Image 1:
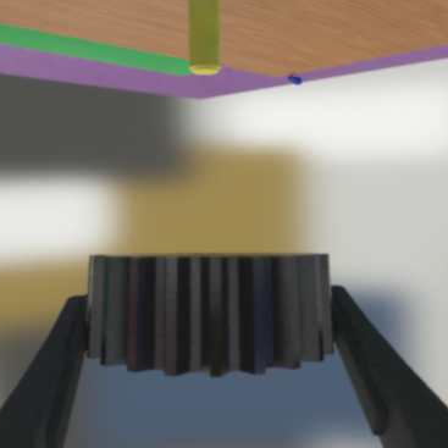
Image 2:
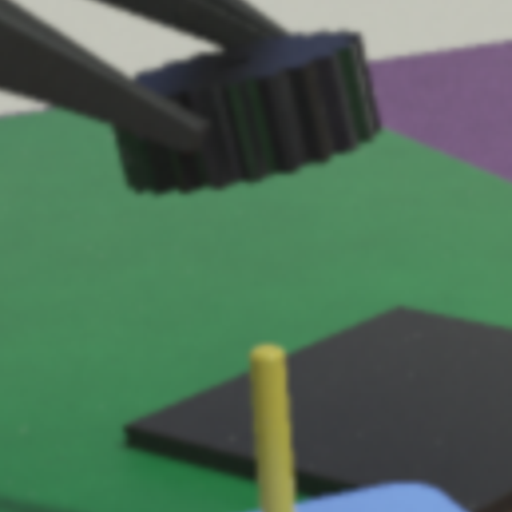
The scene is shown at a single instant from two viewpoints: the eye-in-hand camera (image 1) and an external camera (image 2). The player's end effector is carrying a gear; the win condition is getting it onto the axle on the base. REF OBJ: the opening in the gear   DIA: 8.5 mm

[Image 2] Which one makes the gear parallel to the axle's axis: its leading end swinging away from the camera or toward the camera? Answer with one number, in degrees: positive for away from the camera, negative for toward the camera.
2.8
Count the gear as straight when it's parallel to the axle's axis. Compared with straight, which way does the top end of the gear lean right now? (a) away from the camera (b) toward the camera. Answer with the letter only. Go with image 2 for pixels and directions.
a
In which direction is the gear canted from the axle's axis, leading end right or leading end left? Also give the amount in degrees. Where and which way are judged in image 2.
Right, 9.1 degrees
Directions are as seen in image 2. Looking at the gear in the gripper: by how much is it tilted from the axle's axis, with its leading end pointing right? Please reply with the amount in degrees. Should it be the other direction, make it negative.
9.1
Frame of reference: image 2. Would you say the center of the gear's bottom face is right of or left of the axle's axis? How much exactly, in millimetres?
Right, 1 mm
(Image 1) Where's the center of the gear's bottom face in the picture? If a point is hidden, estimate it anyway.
(209, 254)
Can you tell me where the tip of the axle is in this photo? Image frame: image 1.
(205, 72)
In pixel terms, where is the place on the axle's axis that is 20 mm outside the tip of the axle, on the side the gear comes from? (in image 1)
(206, 156)
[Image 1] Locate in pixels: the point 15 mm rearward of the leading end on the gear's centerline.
(210, 320)
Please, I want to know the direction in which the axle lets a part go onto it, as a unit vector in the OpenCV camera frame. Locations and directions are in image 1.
[-0.02, -1.00, 0.03]
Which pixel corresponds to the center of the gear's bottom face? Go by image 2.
(254, 156)
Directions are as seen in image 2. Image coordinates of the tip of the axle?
(266, 350)
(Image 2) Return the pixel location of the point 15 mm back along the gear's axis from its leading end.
(238, 87)
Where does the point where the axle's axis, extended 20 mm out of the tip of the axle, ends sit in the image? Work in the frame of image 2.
(259, 262)
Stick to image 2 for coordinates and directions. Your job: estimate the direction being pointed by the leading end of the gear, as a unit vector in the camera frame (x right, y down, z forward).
[0.21, 0.92, 0.32]
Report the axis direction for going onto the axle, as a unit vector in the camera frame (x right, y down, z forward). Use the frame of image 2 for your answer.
[0.05, 0.93, 0.36]
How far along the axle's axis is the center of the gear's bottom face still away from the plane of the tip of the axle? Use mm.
43 mm
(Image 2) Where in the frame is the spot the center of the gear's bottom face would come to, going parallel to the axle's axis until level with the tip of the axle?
(269, 349)
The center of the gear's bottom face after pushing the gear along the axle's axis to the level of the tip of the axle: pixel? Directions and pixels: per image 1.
(205, 72)
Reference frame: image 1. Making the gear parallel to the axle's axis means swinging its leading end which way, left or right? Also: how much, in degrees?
Left, 1.0 degrees
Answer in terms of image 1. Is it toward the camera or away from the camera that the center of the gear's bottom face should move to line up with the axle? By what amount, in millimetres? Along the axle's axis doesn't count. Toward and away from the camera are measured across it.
Toward, 1 mm
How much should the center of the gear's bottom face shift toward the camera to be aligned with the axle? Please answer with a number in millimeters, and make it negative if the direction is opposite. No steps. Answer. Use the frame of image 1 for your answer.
1
